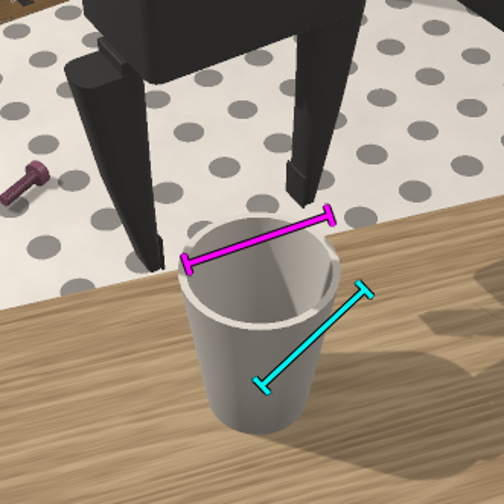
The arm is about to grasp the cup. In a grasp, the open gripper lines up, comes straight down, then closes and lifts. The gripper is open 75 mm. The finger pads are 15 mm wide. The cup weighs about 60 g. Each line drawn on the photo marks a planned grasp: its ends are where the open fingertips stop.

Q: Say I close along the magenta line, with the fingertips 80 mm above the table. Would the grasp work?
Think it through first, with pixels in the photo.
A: Open fingertips: (186, 264) and (329, 215)
Way in: a finger hits the cup at (185, 247).
Answer: No.
